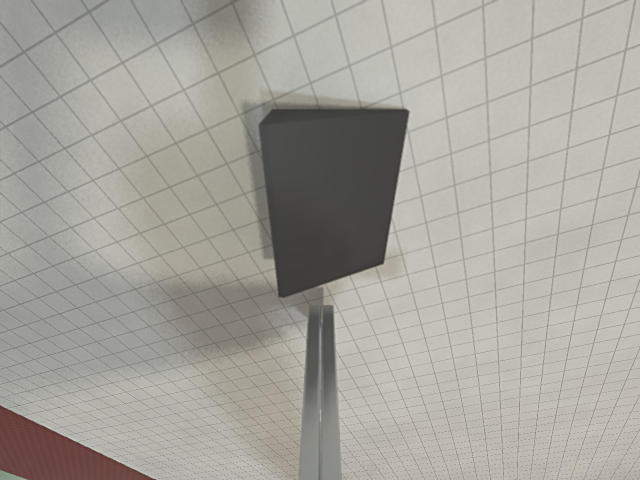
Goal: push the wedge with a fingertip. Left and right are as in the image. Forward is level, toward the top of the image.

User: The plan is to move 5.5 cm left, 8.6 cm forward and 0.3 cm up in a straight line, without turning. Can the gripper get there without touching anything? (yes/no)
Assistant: no
